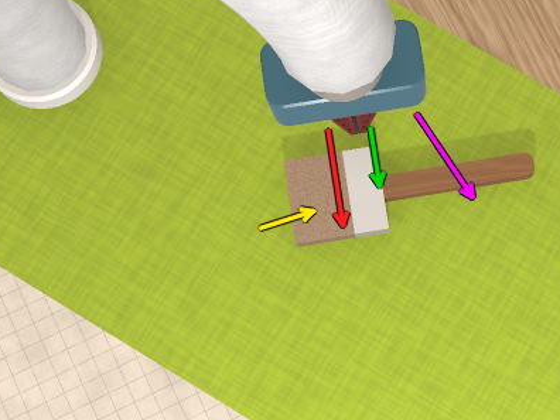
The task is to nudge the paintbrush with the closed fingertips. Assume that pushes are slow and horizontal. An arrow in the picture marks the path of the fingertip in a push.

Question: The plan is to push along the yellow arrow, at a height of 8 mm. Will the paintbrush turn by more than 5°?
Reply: No
